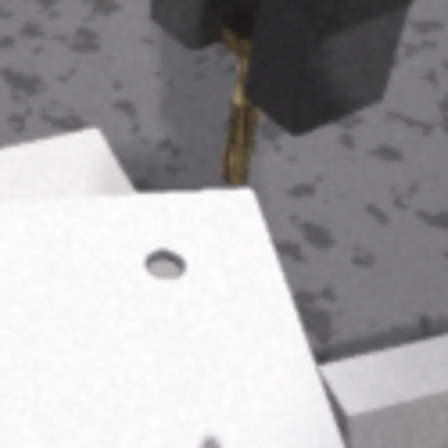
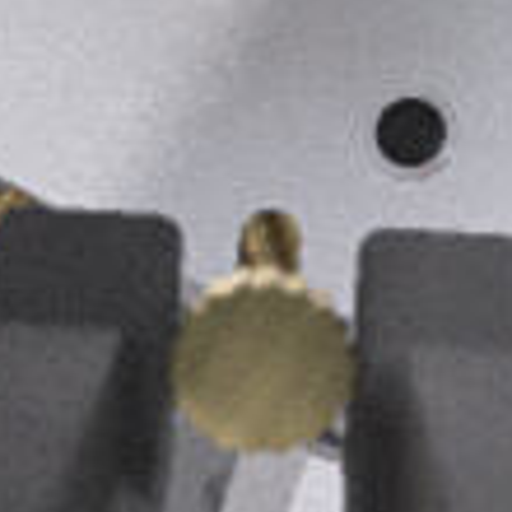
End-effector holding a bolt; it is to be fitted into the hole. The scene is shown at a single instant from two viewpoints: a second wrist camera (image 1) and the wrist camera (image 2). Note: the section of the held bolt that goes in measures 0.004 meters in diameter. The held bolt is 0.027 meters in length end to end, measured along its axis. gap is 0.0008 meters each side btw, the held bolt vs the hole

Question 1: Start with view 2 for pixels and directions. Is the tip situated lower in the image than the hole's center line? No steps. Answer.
yes
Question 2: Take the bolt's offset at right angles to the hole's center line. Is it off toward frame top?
No
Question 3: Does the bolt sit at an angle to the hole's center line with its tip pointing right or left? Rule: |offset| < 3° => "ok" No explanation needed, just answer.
ok
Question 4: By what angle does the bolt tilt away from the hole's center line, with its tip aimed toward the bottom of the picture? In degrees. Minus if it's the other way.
0
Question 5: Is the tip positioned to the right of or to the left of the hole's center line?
left
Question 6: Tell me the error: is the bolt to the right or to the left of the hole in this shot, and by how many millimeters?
To the left, 10.3 millimeters
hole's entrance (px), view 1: (165, 264)
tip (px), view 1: (233, 175)
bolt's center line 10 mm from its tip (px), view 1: (242, 122)
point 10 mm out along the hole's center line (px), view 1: (170, 221)
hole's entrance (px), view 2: (411, 135)
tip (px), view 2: (270, 237)
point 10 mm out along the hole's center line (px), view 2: (418, 164)
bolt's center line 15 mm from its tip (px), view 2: (266, 304)
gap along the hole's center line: 27.9 mm
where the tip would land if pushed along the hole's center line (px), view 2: (276, 143)
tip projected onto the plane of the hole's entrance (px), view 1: (211, 304)
